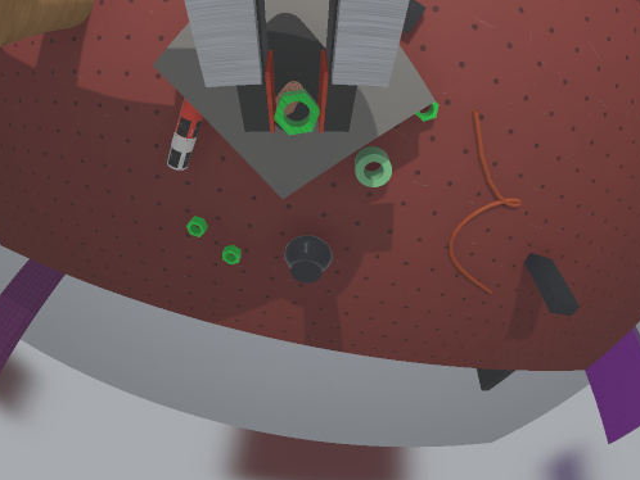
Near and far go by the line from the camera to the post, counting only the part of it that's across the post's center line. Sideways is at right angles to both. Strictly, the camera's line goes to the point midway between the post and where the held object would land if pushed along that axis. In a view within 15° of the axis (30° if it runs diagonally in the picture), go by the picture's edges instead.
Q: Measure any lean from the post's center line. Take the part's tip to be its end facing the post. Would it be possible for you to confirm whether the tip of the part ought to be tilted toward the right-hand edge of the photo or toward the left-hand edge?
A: It ought to be tilted toward the right-hand edge.
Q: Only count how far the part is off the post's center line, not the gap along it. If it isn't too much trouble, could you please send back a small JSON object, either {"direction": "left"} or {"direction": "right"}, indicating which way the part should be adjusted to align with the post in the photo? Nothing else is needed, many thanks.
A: {"direction": "left"}
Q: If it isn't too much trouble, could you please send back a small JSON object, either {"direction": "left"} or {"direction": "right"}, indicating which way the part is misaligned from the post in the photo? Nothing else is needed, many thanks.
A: {"direction": "right"}
